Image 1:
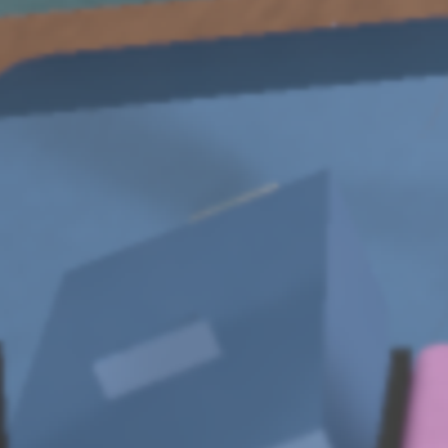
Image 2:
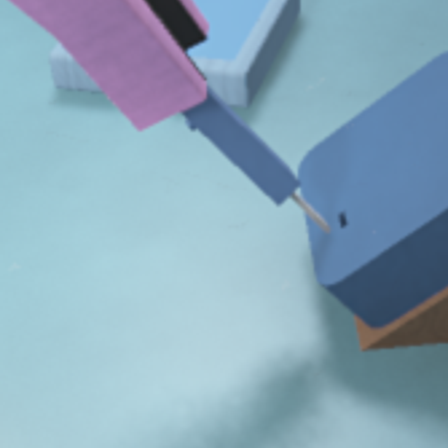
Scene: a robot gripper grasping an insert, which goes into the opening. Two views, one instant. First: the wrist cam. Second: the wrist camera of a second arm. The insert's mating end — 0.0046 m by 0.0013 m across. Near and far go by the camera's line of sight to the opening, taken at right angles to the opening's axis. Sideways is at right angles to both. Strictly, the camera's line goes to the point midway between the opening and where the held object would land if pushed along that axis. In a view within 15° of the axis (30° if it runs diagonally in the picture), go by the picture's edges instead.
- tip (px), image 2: x=327, y=228
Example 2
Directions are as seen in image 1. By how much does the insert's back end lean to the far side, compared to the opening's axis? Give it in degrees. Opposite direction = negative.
-1
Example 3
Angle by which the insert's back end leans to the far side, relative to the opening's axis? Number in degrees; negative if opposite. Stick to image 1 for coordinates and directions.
-1
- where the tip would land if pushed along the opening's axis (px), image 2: x=329, y=230
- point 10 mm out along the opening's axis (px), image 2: x=313, y=192
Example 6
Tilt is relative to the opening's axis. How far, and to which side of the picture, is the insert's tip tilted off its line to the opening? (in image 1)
3° to the left
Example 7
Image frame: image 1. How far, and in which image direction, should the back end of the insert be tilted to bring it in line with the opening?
3° to the left
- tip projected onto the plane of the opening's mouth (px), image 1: x=239, y=204
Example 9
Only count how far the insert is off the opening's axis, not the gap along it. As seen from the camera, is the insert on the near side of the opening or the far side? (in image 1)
near
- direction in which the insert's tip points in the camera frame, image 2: [0.66, 0.59, 0.47]
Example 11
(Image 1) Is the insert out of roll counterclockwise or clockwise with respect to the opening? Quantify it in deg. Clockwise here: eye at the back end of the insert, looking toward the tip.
counterclockwise, 16°
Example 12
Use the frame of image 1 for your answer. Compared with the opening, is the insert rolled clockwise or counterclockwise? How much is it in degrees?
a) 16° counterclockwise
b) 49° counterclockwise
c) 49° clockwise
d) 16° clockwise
a
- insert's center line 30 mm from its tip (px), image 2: x=234, y=138
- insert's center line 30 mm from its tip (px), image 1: x=211, y=383
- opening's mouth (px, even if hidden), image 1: x=254, y=277
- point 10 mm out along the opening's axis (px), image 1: x=235, y=333
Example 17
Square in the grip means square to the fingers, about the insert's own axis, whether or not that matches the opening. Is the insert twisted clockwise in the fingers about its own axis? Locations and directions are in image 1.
no
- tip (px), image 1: x=238, y=208
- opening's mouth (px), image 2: x=342, y=219
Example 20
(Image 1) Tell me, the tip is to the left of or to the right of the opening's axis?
left
